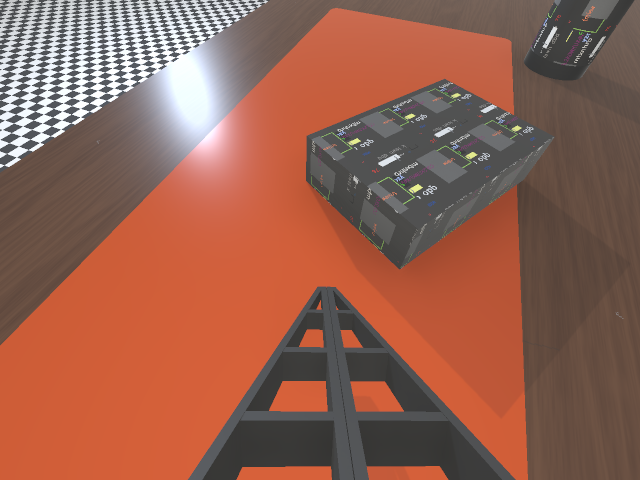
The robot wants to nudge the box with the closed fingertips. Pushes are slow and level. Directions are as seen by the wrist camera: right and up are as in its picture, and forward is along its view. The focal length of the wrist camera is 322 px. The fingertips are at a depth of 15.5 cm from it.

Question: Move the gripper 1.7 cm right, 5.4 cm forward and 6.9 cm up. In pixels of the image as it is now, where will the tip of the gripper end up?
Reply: [350, 172]

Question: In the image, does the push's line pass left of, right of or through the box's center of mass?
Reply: Left of it

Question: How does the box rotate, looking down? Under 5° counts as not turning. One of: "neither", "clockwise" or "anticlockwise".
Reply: clockwise
